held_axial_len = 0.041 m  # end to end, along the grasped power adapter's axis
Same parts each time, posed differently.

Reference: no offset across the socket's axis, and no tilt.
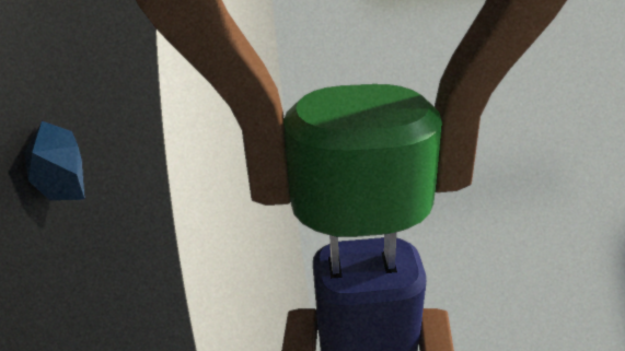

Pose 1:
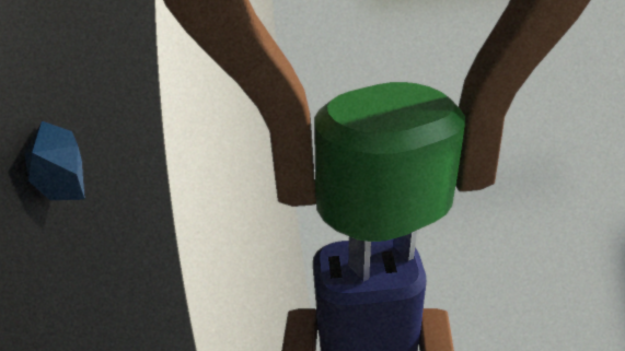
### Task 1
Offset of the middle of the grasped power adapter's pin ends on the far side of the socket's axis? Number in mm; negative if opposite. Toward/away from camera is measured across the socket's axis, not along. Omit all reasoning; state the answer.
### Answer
0

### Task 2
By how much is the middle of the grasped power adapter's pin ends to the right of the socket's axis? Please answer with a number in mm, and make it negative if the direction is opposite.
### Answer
4
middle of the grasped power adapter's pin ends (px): (381, 263)

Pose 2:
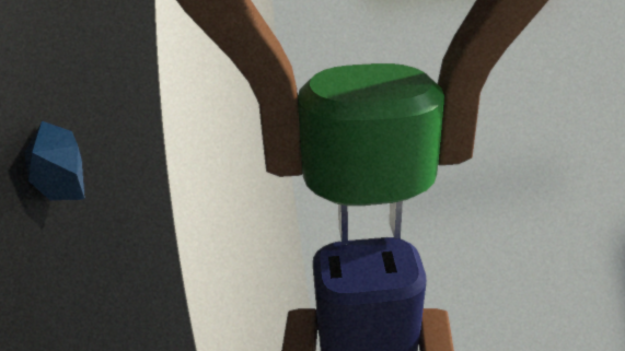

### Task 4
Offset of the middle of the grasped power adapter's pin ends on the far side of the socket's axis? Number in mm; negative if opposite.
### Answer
9

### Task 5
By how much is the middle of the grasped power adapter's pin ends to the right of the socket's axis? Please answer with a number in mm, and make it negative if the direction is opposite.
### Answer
2
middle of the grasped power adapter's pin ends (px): (369, 234)

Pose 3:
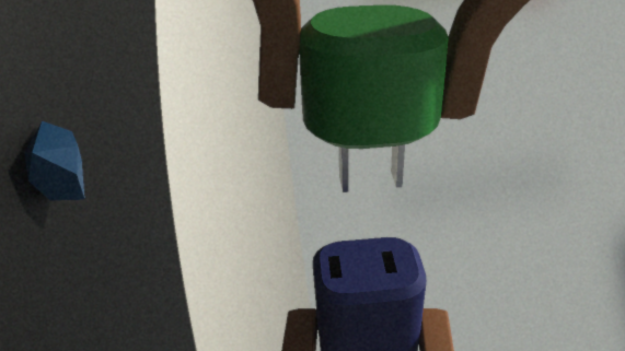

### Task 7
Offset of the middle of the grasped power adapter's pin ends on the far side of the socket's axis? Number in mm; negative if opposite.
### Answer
14

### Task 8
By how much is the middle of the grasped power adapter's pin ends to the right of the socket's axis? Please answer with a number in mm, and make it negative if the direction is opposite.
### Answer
2
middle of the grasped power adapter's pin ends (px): (370, 182)
